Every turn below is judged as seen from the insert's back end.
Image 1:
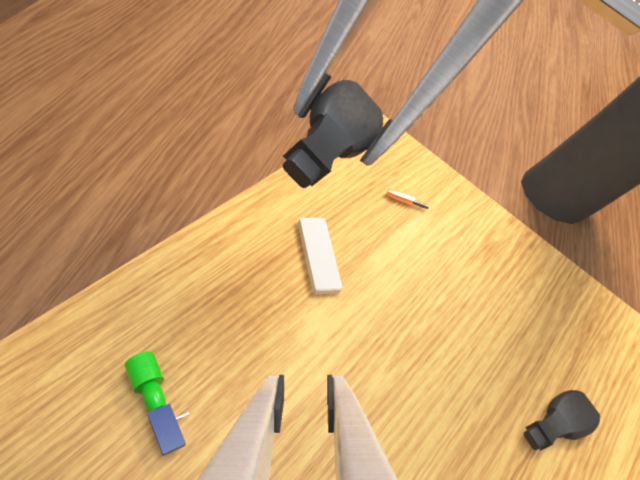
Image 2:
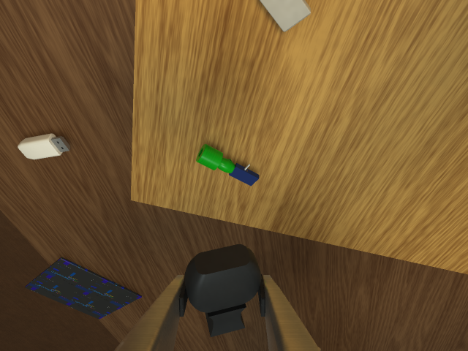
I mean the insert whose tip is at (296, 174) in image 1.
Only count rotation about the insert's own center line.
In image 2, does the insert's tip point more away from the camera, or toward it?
Away

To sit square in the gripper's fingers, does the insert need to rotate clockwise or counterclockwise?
Clockwise
